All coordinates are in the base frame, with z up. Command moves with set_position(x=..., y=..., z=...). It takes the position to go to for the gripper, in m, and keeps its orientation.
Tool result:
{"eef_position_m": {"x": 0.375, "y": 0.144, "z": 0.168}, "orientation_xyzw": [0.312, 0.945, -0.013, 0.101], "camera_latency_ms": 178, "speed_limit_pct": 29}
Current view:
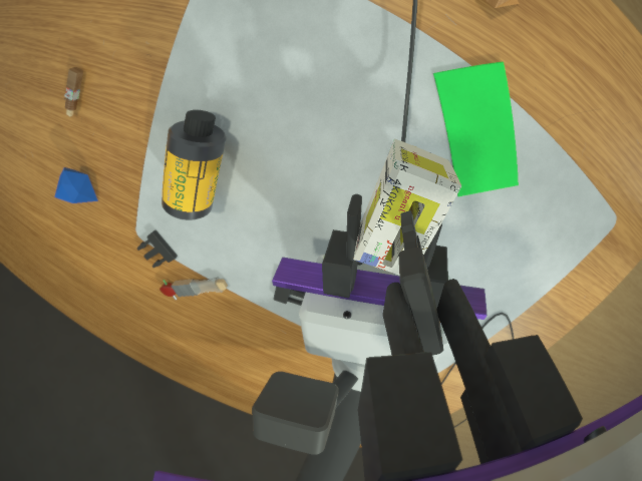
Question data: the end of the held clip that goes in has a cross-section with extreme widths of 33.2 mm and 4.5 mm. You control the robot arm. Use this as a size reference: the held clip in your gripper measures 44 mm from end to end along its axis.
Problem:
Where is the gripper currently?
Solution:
{"x": 0.375, "y": 0.144, "z": 0.168}
